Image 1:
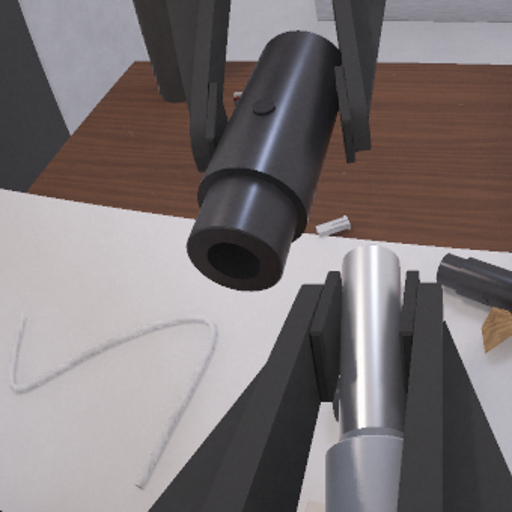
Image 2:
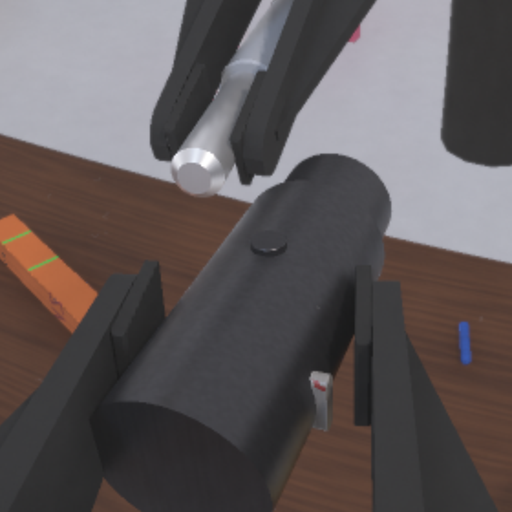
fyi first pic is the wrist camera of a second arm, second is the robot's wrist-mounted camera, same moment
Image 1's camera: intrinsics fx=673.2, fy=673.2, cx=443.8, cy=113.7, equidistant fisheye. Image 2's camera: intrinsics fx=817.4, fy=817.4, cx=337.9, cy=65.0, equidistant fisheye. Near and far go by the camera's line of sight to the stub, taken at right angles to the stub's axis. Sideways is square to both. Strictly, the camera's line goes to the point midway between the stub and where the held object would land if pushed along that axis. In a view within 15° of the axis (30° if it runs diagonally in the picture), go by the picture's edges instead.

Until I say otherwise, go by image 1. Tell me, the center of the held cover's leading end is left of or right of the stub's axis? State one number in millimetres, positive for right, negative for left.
-24.8

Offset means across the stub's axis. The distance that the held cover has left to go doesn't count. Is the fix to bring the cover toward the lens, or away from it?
Toward the lens, 7.1 mm.

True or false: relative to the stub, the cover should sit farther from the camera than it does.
False

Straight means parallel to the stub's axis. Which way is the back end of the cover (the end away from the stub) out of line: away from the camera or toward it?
Toward it

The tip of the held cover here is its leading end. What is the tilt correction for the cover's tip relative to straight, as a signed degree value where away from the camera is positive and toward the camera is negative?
-2.7°

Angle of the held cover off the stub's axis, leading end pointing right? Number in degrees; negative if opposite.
-7.3

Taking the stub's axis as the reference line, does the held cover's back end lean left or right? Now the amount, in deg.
7.3° right
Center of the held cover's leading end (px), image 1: [233, 261]
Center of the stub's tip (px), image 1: [371, 256]
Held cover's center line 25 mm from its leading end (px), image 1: [265, 170]
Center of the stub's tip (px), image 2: [194, 178]
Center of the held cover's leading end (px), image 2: [337, 202]
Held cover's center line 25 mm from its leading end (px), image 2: [288, 287]
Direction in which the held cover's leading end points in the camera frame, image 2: [0.29, -0.35, 0.89]
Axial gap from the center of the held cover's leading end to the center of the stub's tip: 1.4 mm
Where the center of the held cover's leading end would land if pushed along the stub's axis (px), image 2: [339, 197]
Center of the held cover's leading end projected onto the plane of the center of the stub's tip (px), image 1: [232, 267]
